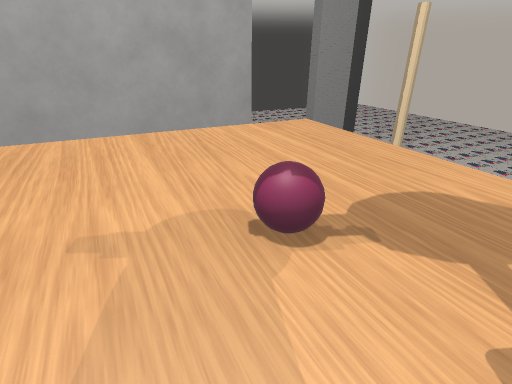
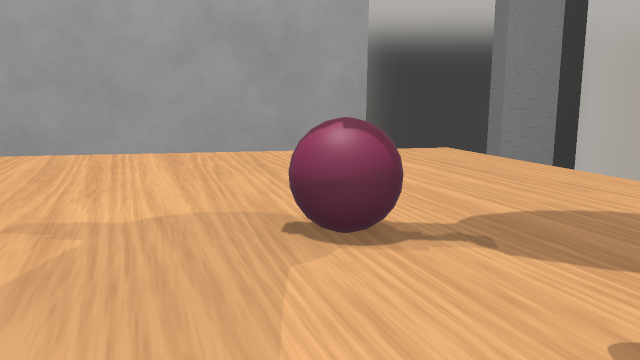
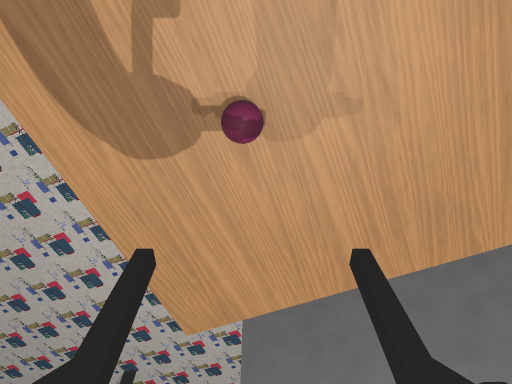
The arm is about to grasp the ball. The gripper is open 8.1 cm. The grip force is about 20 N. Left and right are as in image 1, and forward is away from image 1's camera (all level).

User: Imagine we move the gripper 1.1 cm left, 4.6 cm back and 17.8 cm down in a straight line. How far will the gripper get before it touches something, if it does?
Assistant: All the way
